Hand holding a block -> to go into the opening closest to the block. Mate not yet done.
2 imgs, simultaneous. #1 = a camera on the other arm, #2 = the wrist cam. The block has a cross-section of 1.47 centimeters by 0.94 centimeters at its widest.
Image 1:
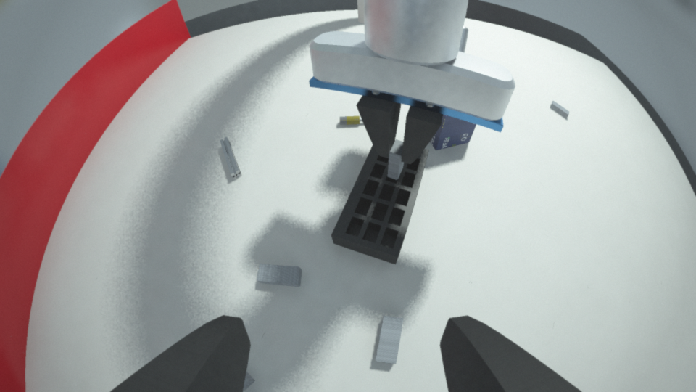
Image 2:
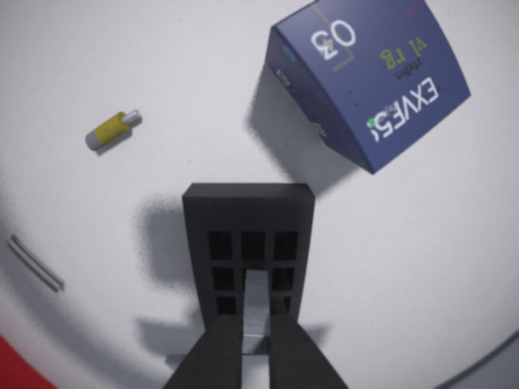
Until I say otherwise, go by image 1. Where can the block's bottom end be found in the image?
x=395, y=172

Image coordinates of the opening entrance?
x=393, y=175

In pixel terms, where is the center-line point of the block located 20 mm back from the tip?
x=396, y=158

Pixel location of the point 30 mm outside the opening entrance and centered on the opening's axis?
x=396, y=152

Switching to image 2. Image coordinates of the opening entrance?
x=253, y=280

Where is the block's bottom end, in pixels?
x=255, y=280

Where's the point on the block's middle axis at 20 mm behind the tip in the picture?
x=255, y=314

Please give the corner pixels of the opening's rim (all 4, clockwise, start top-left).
x=241, y=267, x=264, y=267, x=263, y=291, x=242, y=291

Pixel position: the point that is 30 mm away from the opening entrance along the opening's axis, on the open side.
x=252, y=329

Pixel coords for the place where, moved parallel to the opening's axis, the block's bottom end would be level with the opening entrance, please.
x=255, y=277

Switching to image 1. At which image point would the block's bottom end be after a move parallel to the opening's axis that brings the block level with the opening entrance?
x=395, y=174

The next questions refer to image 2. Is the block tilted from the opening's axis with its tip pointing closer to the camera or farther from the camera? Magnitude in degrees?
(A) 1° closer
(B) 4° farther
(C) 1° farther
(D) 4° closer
D

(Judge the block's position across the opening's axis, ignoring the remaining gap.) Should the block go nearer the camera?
No

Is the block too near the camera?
Yes

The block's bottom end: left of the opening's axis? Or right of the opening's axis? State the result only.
right

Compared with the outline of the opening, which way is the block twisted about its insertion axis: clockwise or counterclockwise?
It's twisted clockwise.

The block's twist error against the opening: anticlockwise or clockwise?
The twist error is clockwise.
